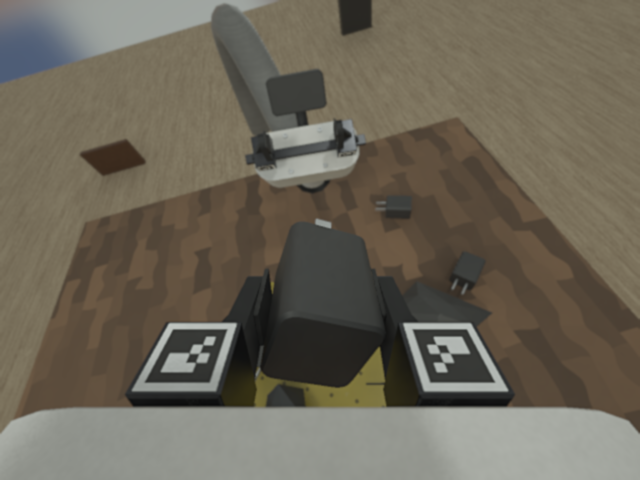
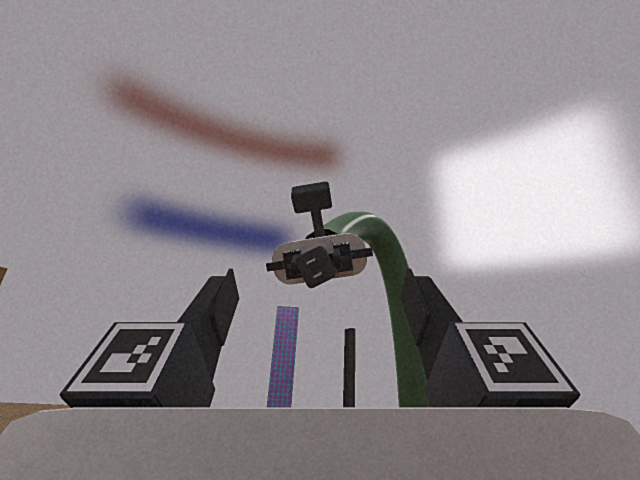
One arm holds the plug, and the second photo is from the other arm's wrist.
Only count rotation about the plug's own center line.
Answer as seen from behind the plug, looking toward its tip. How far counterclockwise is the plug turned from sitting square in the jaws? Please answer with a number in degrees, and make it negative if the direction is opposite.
-18
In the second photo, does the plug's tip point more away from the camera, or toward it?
toward
